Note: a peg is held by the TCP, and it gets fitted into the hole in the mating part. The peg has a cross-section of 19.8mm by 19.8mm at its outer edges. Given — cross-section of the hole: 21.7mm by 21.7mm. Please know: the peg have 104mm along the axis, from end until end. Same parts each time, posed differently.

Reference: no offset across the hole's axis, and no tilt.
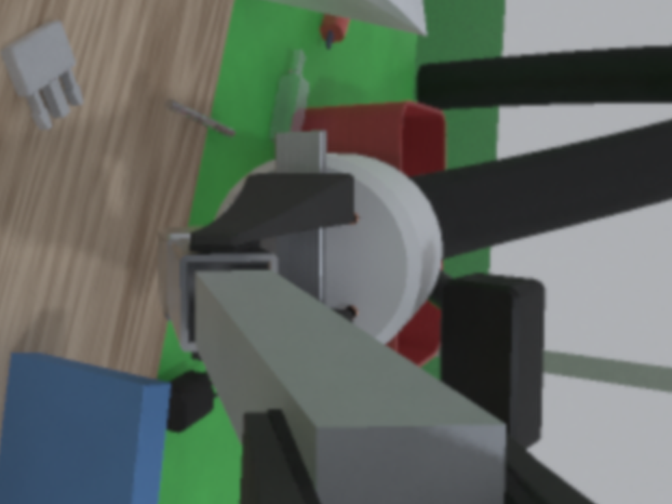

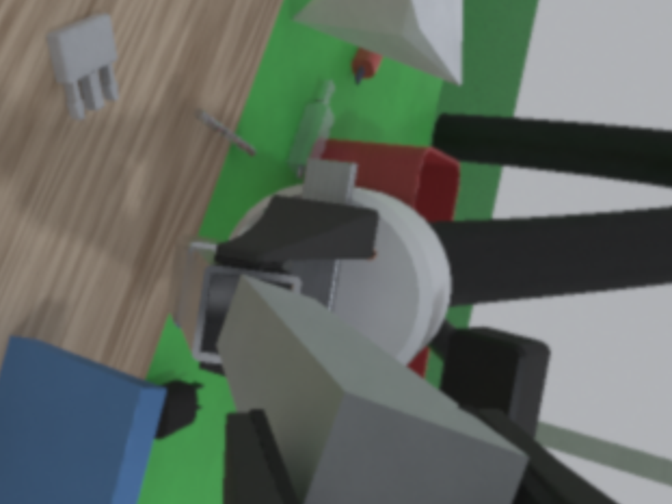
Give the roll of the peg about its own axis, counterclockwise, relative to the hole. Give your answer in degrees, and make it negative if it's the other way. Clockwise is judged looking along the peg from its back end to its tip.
-11

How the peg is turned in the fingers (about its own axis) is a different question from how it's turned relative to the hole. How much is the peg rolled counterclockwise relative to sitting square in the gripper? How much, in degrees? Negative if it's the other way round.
-20

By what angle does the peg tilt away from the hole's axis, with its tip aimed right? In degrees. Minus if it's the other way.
5

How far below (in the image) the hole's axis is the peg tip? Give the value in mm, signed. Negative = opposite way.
-0.8

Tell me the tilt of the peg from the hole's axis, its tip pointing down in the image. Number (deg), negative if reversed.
2

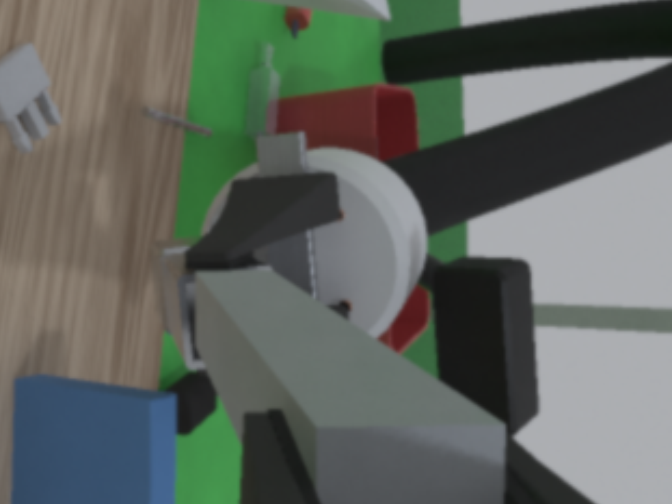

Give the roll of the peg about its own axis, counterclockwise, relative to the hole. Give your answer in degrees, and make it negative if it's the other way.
-5

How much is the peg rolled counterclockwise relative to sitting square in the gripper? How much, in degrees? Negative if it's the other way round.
0

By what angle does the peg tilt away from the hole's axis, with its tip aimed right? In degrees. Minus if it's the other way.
2

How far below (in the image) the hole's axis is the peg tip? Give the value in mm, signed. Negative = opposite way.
-4.7

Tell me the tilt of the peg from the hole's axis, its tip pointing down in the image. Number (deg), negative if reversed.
0

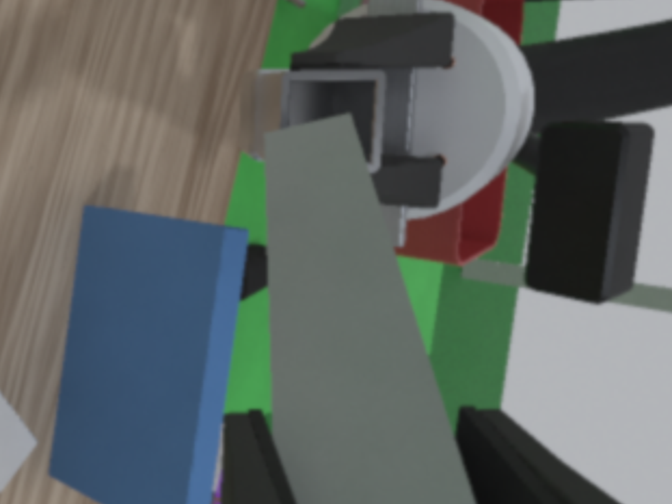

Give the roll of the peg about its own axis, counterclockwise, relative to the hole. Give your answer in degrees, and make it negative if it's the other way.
17

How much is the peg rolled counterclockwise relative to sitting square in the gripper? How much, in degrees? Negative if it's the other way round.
18

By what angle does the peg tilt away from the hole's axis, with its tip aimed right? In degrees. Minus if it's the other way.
8

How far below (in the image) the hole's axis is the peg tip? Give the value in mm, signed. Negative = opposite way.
8.2

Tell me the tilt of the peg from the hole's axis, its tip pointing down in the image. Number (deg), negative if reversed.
-19

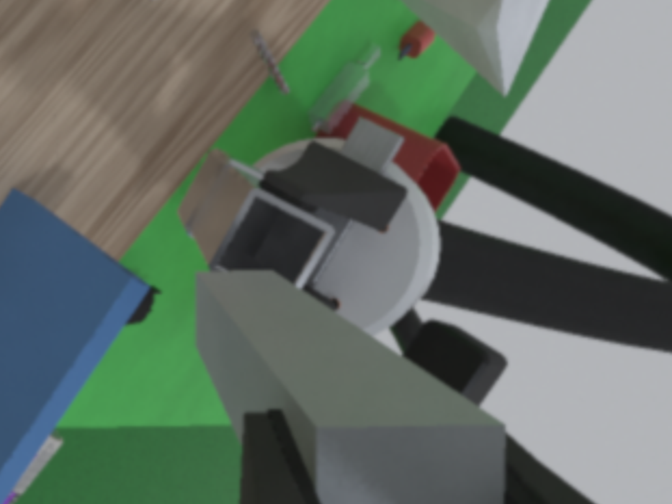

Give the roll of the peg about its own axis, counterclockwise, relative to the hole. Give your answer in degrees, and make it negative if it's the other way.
28

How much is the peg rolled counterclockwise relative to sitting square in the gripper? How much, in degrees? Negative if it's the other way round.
0

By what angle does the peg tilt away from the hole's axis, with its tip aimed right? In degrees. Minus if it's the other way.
1

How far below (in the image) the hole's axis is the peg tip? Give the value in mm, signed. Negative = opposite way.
11.9

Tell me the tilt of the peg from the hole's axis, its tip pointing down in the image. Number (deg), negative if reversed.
9

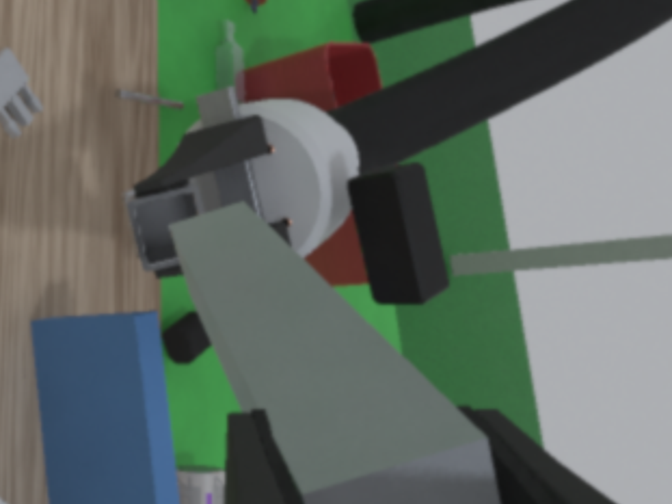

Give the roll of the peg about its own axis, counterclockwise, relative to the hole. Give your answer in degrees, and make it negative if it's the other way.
4

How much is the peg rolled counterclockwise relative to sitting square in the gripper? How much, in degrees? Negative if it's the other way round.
17

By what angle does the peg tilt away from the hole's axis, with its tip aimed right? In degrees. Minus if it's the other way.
-3

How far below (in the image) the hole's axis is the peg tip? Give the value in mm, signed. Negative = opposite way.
-1.7

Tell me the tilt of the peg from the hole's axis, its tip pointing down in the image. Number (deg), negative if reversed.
-10

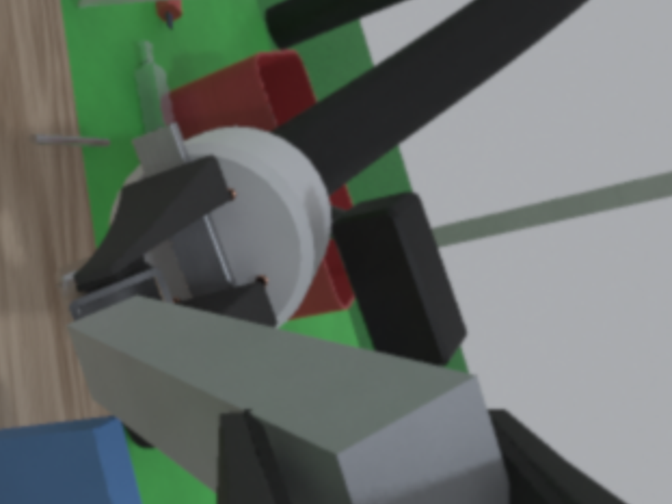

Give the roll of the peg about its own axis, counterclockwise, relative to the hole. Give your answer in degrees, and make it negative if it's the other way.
-2

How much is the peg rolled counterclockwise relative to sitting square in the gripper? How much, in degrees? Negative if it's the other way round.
19

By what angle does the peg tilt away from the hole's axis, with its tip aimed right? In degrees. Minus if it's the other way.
-12

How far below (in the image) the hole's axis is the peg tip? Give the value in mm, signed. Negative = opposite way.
2.1

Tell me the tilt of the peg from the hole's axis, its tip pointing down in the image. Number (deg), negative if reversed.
3

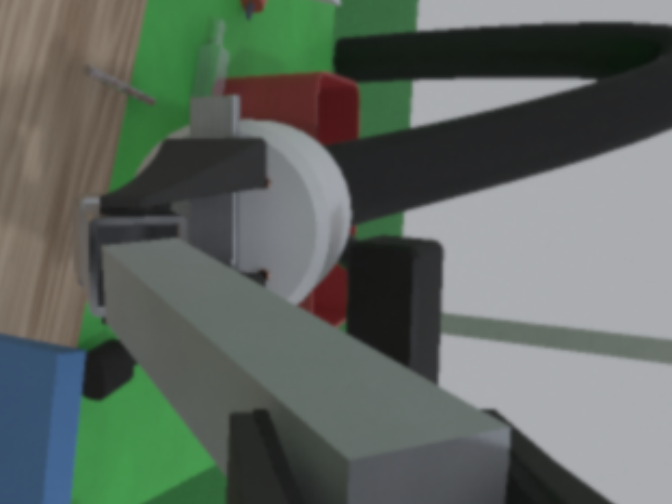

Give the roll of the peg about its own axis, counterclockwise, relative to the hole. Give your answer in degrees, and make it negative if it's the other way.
3

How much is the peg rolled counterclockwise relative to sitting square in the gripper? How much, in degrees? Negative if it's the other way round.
2

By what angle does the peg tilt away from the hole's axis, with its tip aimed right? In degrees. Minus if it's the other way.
-9

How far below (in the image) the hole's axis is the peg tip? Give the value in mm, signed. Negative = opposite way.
1.8

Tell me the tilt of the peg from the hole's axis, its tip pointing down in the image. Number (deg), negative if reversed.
-3
